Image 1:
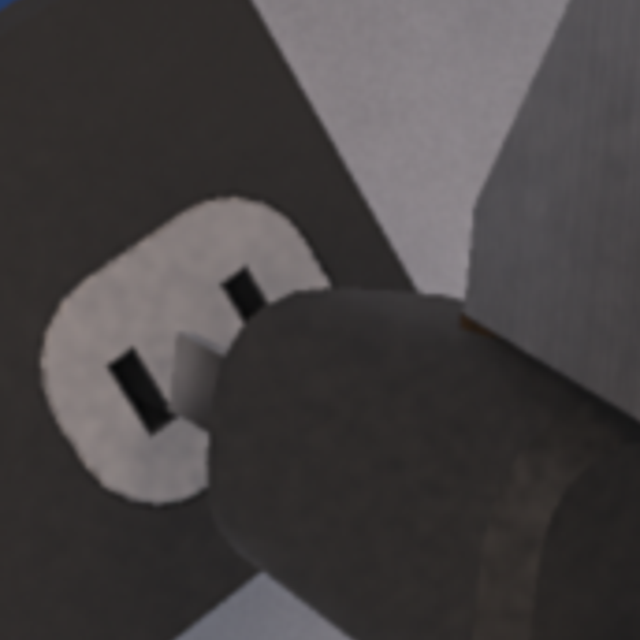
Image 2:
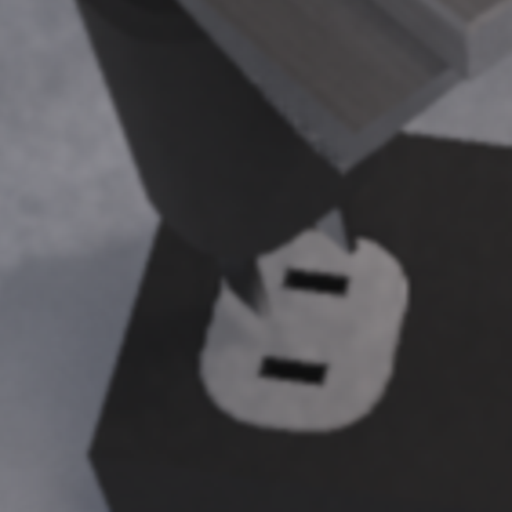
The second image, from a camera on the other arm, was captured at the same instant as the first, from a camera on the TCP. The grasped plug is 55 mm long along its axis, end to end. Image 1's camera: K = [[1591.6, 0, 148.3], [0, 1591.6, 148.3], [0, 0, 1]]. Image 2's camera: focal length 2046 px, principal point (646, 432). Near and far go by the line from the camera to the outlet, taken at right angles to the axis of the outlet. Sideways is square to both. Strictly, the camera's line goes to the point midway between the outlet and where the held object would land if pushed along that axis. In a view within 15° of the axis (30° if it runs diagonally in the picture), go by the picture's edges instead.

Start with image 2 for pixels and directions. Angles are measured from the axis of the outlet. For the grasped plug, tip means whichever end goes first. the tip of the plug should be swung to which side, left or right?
left
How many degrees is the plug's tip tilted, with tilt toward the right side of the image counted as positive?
3°
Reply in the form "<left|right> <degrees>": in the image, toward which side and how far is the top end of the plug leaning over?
left 3
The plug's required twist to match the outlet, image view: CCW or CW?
CCW
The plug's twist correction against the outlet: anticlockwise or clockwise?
The twist correction is anticlockwise.
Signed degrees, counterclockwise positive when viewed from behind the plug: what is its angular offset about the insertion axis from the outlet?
-38
